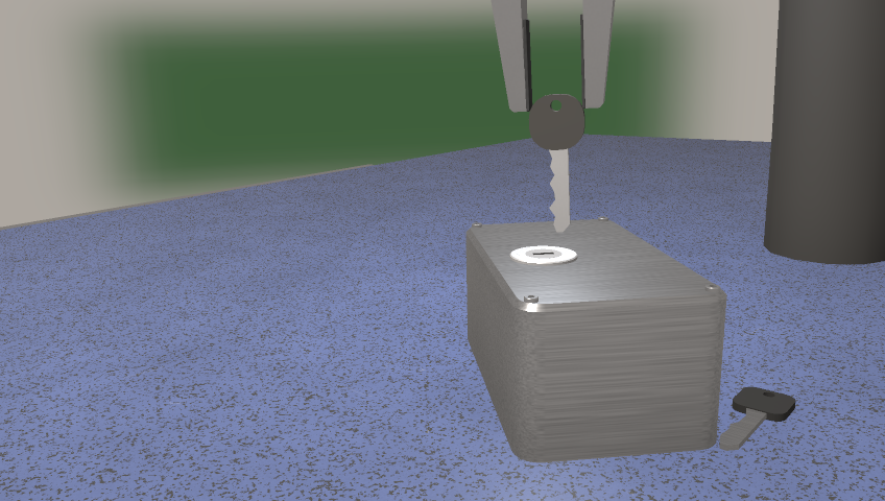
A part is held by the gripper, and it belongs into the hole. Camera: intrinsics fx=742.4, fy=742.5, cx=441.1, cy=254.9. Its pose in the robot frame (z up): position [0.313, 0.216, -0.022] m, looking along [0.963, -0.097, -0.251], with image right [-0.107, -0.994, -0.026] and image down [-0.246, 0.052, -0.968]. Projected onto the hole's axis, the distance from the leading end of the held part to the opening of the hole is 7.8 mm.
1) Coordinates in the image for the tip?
(560, 231)
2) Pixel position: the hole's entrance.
(543, 253)
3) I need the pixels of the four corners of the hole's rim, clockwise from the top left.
(532, 253), (553, 252), (554, 253), (533, 255)
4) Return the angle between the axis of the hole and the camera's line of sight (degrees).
76°
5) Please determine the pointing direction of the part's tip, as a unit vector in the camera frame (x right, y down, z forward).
[0.07, 0.97, 0.25]
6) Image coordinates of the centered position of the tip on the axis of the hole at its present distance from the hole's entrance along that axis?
(543, 233)
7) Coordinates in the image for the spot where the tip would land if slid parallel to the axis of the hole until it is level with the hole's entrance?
(559, 252)
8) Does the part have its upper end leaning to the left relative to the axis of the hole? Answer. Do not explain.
yes
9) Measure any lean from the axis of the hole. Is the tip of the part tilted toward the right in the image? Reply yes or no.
yes
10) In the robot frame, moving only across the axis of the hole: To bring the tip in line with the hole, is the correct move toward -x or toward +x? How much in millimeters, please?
-x, 0.9 mm
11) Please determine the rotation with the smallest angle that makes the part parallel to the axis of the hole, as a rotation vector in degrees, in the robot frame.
[2, 0, 0]
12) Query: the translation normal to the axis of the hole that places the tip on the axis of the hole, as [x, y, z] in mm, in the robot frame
[-0.9, 6.4, 0.0]
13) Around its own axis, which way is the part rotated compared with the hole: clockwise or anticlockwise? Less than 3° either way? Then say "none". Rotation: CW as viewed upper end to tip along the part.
clockwise
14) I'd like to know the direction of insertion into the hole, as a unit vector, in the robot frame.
[0.00, 0.00, -1.00]
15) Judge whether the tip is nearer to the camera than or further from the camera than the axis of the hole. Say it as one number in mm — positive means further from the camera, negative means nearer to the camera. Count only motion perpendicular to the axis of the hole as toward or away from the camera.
2.4
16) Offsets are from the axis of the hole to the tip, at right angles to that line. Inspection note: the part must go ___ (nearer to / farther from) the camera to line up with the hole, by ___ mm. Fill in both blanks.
Nearer to, 2.4 mm
